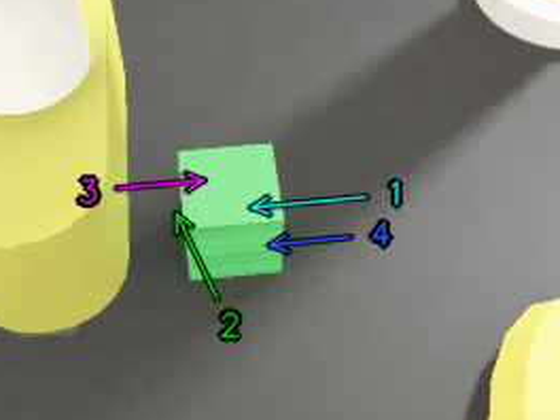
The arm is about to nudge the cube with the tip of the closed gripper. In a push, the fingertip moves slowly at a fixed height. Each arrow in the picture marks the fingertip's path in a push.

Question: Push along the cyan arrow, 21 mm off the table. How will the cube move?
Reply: It slides along with almost no turn.
